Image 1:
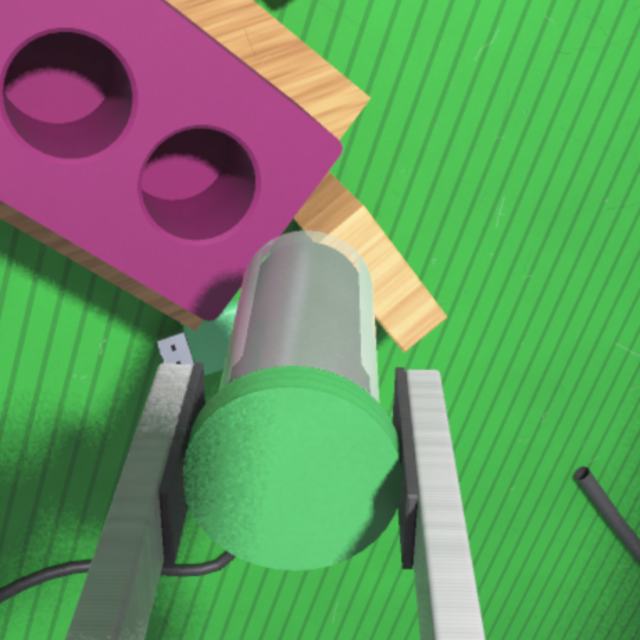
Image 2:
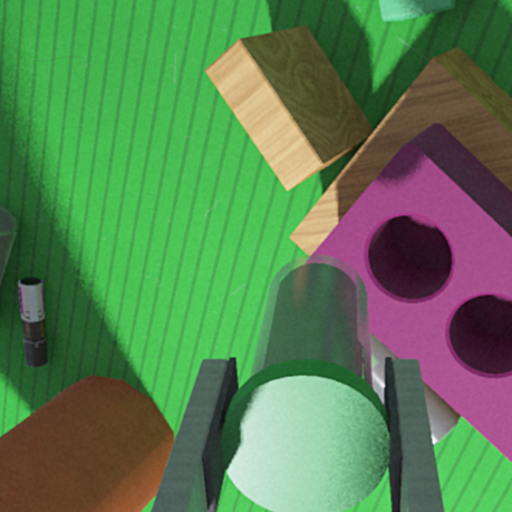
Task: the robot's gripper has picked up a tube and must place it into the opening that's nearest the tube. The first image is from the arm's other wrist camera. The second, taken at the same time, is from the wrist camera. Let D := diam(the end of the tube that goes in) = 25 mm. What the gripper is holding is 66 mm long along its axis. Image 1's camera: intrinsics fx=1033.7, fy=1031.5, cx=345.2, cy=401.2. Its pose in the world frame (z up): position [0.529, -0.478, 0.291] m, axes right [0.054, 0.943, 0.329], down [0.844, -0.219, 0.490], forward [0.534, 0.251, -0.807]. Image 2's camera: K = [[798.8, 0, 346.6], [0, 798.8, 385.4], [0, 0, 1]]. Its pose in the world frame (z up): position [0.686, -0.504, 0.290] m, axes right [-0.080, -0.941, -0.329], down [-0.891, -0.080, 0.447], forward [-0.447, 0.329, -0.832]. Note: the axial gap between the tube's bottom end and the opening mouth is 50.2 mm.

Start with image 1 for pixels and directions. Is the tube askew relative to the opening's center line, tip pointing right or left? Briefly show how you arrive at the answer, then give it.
Tip at (307, 290)
50 mm back along its center line: (297, 423)
If it were straight, that would be at (406, 422)
The difference has a component of 104.5 px left
At about 6.36 px/mm, that's 104.5 / 6.36 = 16.4 mm
Its back end leans asin(16.4 / 50) = 19° that way, so its tip points right
Answer: right
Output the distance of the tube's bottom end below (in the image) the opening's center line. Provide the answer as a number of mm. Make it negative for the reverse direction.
4.9
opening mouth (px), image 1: (200, 187)
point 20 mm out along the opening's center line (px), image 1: (221, 217)
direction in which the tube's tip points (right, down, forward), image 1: [0.00, -0.49, 0.87]
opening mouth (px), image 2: (408, 259)
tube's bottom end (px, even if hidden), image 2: (317, 300)
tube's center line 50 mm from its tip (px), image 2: (309, 404)
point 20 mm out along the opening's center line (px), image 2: (389, 281)
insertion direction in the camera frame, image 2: [0.33, -0.45, 0.83]
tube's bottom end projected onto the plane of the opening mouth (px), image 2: (378, 240)
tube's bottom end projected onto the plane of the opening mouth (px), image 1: (242, 203)
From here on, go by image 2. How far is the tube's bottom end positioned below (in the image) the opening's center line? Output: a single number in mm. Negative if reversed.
-4.7
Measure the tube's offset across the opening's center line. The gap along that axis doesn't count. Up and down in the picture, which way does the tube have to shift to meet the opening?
Down
